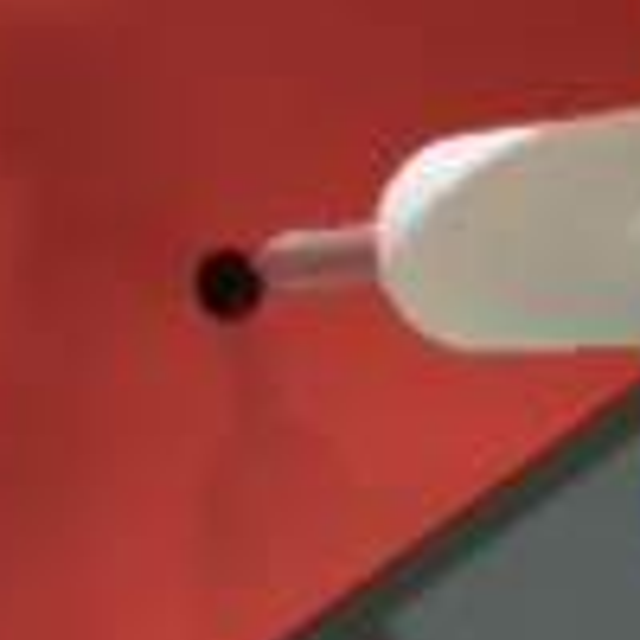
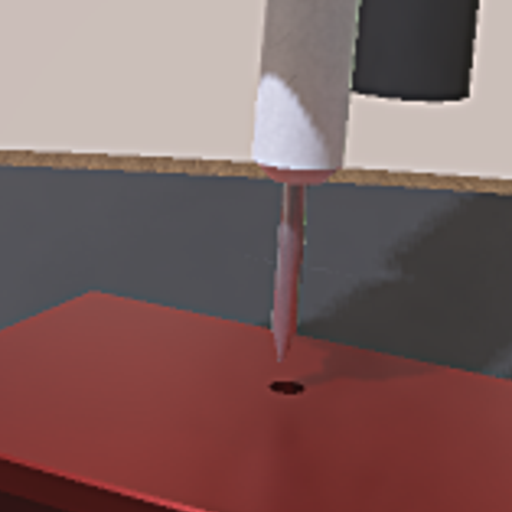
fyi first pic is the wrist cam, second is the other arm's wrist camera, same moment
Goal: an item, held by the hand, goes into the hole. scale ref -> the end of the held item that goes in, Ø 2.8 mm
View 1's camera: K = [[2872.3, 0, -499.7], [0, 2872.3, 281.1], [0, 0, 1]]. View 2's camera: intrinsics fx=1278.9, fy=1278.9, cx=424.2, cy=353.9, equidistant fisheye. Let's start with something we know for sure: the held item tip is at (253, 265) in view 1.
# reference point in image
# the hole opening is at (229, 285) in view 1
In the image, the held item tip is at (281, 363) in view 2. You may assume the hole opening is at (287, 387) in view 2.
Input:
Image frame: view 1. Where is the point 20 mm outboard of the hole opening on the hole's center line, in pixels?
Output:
(411, 270)
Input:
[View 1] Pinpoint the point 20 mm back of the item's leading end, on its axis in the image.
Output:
(443, 246)
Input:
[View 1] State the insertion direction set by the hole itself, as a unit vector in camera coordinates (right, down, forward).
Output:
[-0.19, 0.04, 0.98]
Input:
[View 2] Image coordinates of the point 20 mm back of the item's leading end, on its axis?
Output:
(295, 186)
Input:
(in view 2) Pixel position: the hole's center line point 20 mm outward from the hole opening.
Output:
(300, 213)
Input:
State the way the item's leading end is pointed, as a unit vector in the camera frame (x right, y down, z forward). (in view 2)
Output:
[-0.11, 0.94, 0.32]
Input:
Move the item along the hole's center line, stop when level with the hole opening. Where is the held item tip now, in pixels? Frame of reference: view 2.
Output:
(280, 388)
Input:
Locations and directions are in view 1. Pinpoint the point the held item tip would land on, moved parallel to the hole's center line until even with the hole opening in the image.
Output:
(228, 267)
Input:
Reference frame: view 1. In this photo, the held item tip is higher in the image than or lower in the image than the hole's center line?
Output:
Higher
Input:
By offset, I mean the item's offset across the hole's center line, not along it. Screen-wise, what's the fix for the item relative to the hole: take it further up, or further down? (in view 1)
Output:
Take it further down on the screen.
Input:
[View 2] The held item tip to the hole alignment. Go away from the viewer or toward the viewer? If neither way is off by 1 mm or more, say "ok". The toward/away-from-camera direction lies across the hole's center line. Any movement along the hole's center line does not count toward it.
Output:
ok
